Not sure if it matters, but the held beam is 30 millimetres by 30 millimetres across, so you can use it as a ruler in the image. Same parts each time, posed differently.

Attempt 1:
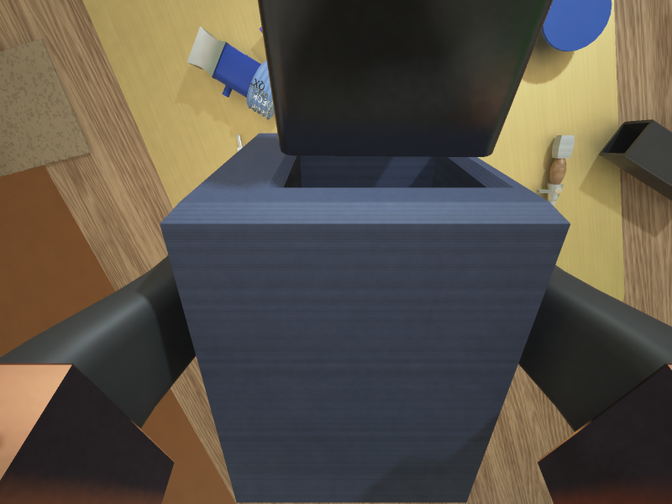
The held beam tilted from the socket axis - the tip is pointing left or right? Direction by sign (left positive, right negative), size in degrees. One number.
2

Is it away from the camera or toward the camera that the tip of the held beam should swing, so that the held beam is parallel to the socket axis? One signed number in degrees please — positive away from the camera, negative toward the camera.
-20

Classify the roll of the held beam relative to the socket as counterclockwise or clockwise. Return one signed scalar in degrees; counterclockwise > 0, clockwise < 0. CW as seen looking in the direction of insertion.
-2

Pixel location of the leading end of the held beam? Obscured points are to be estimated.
[379, 105]

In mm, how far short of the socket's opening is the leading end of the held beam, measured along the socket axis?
8.8 mm

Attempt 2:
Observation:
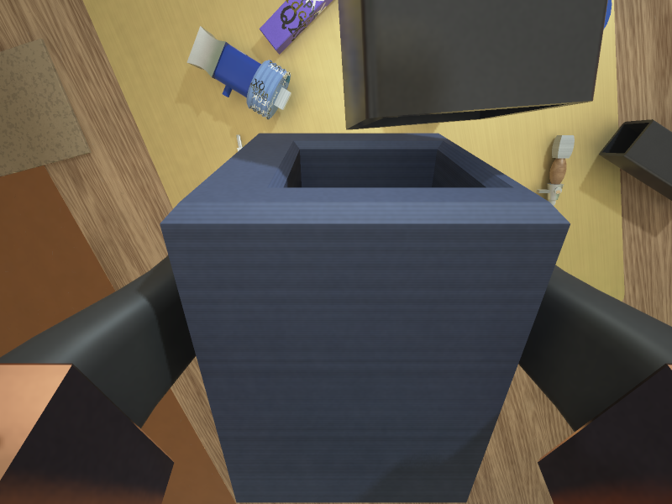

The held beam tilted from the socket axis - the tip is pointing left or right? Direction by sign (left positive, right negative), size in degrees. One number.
-7

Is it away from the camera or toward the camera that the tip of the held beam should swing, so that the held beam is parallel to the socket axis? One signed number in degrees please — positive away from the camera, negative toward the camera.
10

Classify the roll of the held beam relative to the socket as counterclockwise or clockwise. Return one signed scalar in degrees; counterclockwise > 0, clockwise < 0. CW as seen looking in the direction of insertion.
4

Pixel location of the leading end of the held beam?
[442, 118]

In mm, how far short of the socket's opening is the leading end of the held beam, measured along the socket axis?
6.7 mm

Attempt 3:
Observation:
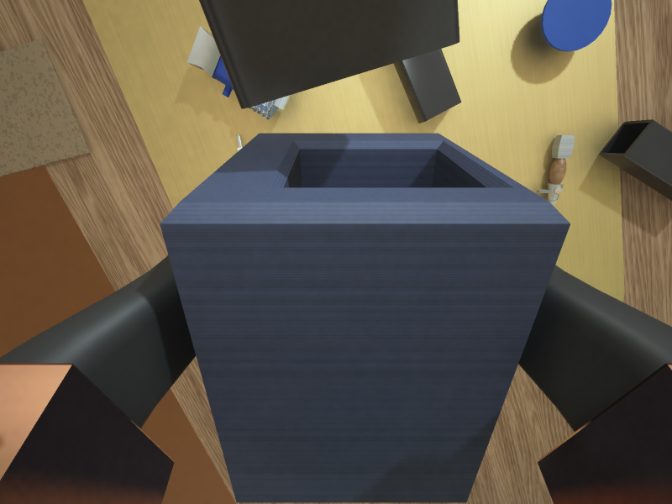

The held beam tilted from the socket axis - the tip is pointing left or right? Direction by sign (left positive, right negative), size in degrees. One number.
-15

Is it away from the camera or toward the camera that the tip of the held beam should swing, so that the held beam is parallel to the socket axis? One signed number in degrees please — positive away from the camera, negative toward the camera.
-5

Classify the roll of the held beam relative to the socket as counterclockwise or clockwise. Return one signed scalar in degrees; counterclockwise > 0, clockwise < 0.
3

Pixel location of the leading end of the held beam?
[339, 70]

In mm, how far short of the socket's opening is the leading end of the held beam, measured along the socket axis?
13.9 mm

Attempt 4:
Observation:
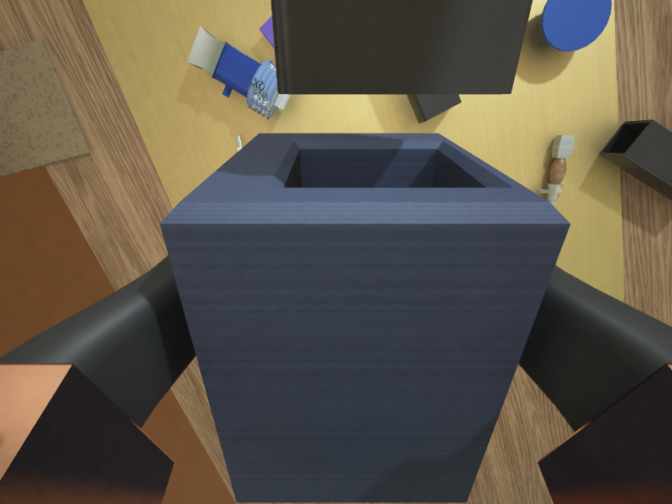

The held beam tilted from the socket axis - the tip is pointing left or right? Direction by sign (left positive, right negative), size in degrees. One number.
0

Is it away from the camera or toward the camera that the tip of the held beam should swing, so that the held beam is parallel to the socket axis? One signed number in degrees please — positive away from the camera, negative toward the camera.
0

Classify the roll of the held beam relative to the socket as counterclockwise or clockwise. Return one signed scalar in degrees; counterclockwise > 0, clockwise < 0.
0

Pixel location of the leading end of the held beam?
[381, 87]

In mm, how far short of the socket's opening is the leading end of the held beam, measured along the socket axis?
11.4 mm

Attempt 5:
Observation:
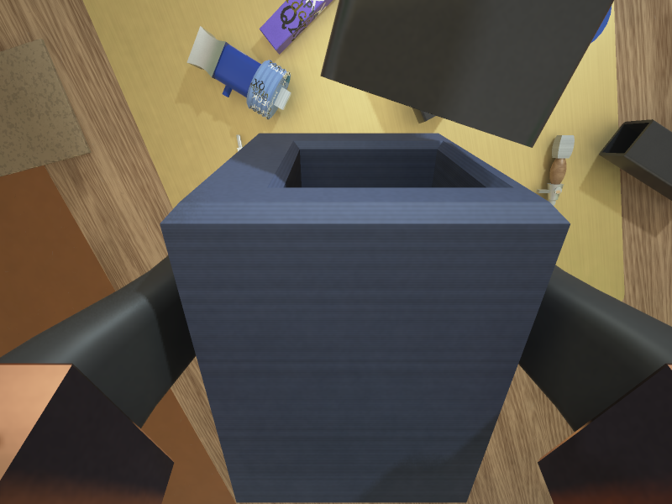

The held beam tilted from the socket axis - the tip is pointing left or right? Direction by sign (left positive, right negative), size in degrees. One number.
16

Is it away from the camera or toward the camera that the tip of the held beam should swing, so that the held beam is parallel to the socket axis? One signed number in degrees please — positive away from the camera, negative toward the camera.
5

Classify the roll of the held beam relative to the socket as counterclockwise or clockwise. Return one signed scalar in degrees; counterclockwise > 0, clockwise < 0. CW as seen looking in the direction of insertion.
-2

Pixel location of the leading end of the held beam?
[411, 107]

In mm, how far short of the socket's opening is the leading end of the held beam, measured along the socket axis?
8.5 mm

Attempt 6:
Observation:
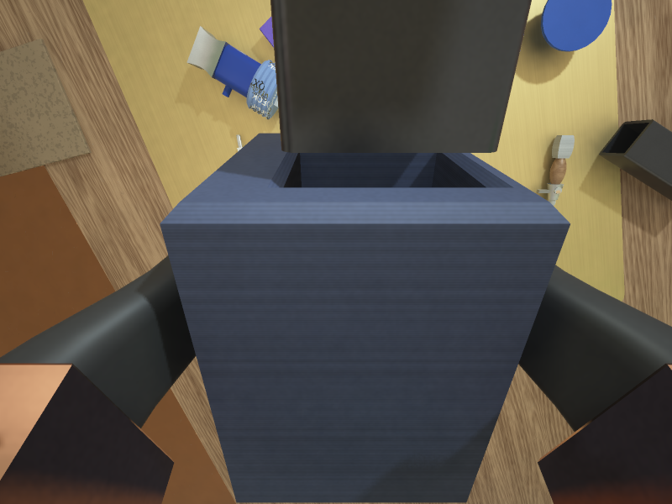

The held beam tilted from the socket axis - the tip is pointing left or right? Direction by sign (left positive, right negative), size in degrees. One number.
0

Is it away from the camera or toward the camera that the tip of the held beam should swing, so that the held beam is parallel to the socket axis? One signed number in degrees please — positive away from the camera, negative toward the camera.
0

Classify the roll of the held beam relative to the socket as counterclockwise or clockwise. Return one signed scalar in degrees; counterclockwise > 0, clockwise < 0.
0

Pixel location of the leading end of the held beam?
[378, 133]

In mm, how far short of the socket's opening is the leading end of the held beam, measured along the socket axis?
4.2 mm

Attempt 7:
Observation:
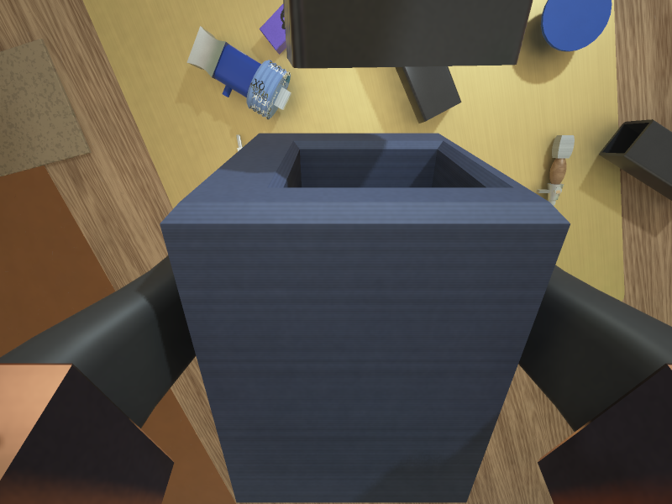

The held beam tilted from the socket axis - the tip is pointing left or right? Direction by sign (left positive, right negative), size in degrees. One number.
0

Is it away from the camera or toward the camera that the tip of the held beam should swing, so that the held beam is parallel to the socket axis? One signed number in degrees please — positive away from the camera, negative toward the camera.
-4

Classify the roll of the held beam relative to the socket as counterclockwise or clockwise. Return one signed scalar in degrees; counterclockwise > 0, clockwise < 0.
8

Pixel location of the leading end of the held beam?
[382, 60]

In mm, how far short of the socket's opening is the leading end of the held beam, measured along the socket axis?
15.3 mm
